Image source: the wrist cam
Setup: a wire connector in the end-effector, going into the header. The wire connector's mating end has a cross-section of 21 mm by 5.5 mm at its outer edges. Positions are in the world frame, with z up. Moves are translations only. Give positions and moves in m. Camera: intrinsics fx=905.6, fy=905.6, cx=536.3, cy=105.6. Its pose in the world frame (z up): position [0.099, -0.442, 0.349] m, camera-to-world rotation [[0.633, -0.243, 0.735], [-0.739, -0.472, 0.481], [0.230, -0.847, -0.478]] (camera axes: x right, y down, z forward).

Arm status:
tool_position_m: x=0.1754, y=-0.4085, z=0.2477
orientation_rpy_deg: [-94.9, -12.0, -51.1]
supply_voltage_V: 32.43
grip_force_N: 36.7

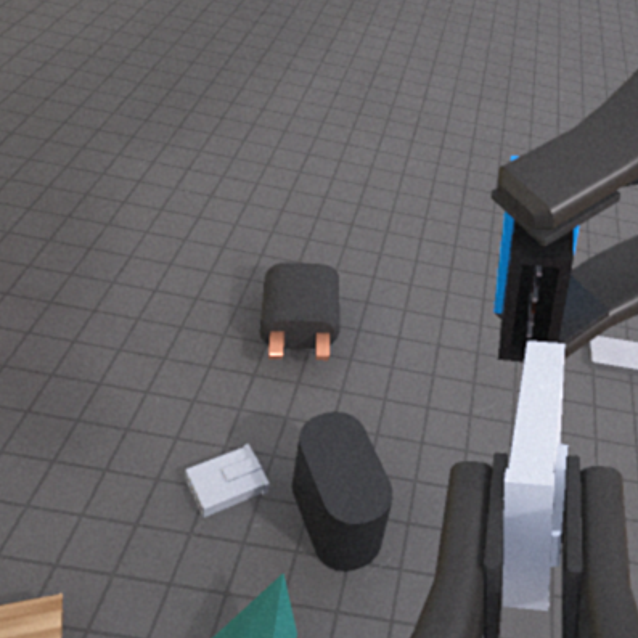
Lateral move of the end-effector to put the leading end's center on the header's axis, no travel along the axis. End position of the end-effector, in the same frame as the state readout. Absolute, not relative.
x=0.1739, y=-0.4067, z=0.2481
